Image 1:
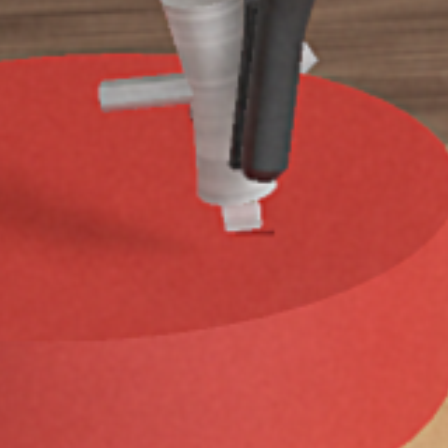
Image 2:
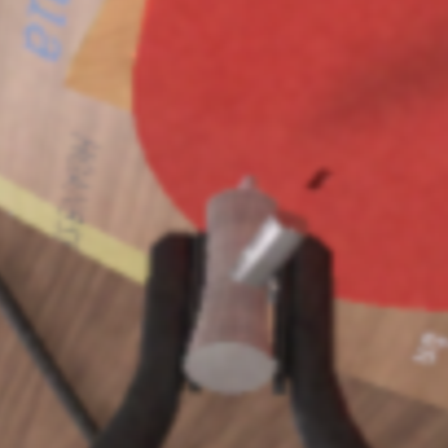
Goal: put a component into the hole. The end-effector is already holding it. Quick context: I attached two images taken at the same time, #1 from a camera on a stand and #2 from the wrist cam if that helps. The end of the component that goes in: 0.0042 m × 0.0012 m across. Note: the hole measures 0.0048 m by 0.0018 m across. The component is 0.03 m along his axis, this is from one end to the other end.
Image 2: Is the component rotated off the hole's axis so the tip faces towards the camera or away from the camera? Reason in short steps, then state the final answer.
Tip at x=245, y=185
30 mm back along its center line: x=229, y=366
If it were straight, that would be at x=233, y=387
The difference has a component of 18.0 px towards the camera
At about 4.18 px/mm, that's 18.0 / 4.18 = 4.3 mm
Its back end leans asin(4.3 / 30) = 8° that way, so its tip points away from the camera
Answer: Away
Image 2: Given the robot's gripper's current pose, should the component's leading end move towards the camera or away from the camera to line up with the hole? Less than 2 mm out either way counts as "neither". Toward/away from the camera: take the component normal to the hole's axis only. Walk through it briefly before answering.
Image 2: tip at x=245, y=185, hole at x=319, y=180
Image 1: tip at x=244, y=227, hole at x=254, y=231
Let g be the gap along the axis, d the offset away from image 2's camera, and s the offset to the right in image 2
s ≈ -9.3 mm
In image 2 it looks 0.7 mm out along the axis: 0.78 g + 0.63 d + 0.03 s = 0.7
In image 1 it looks -1.2 mm across the axis (right is positive): 0.94 d - 0.35 s = -1.2
Solving: g = 5.1 mm, d = -4.7 mm
Answer: Away
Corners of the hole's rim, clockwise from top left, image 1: x=235, y=228, x=273, y=228, x=273, y=234, x=234, y=234
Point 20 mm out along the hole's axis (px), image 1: x=249, y=79
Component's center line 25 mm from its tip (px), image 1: x=209, y=34
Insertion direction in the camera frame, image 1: [-0.03, 0.88, 0.48]
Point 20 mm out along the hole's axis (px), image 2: x=320, y=302
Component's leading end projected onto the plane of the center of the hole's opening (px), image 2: x=247, y=155
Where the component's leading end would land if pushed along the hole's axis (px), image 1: x=245, y=266
